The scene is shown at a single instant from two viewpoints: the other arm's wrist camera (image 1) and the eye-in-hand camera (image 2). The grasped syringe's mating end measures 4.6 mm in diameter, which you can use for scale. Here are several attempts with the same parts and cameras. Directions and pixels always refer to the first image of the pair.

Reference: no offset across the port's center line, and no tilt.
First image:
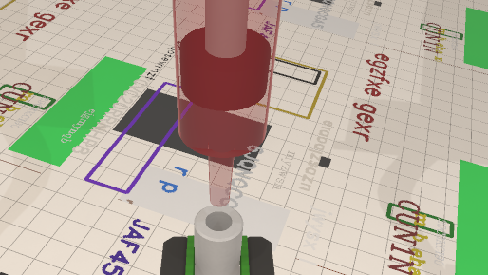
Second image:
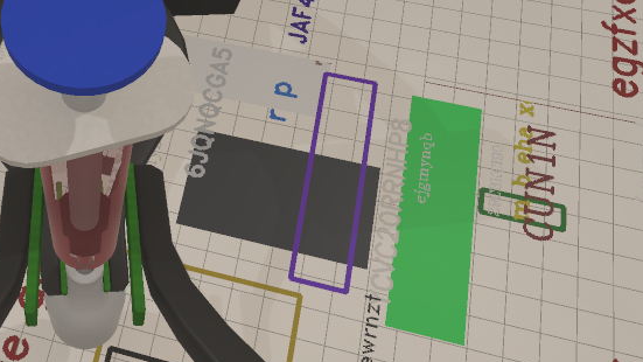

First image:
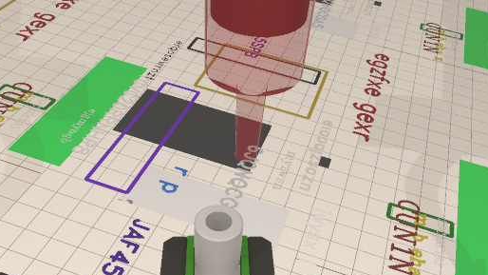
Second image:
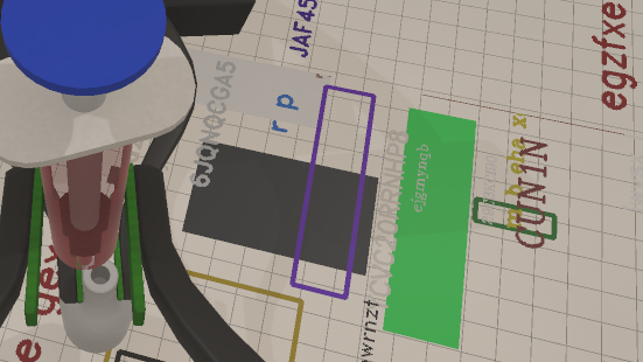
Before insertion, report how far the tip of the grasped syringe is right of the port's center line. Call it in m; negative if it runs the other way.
0.0042
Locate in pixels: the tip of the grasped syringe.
[245, 155]
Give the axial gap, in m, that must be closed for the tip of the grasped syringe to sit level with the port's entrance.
0.0171 m

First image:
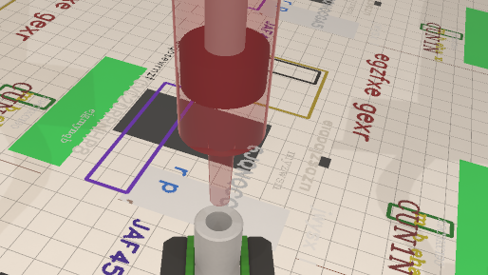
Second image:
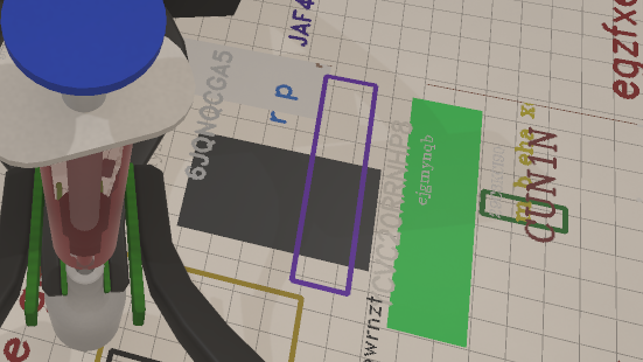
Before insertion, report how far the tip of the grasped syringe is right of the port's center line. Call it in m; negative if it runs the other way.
0.0000
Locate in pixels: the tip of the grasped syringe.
[219, 199]
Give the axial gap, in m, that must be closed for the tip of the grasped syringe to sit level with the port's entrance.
0.0061 m

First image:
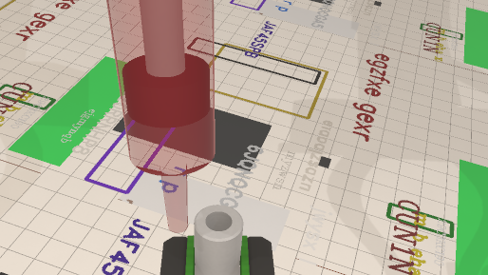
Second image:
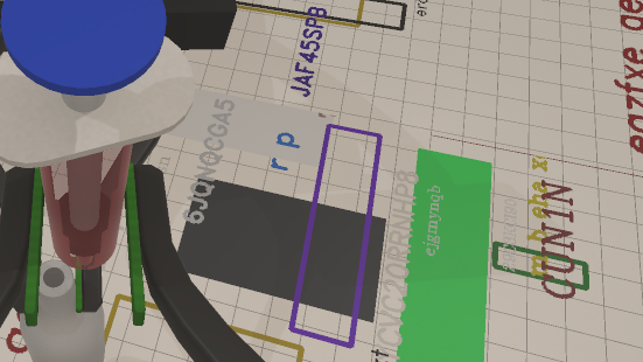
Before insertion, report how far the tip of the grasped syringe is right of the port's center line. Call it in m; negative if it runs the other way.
-0.0079
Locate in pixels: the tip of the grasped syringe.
[178, 226]
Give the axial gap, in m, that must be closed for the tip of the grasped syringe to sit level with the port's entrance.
0.0025 m

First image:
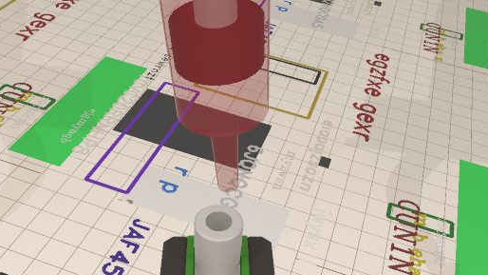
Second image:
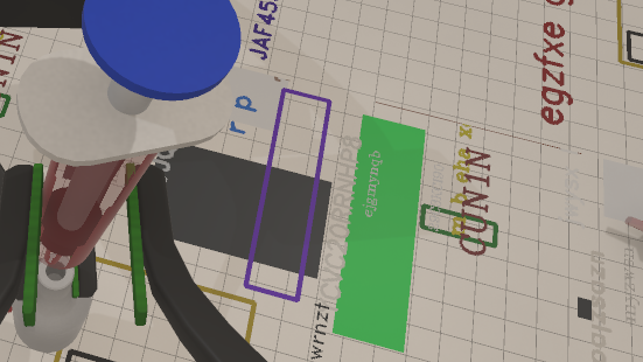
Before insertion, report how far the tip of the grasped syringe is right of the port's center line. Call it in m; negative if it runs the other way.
0.0014
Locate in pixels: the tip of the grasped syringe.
[228, 185]
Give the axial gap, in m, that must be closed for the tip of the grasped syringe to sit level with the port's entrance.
0.0105 m

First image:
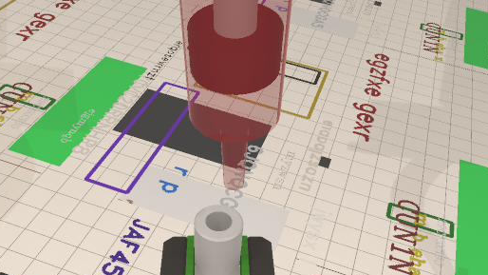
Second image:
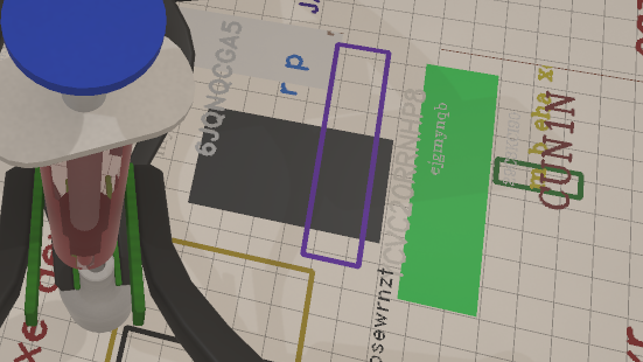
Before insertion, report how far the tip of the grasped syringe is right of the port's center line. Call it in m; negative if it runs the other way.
0.0025
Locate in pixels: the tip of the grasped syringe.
[233, 182]
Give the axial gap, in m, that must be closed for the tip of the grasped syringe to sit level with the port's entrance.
0.0098 m
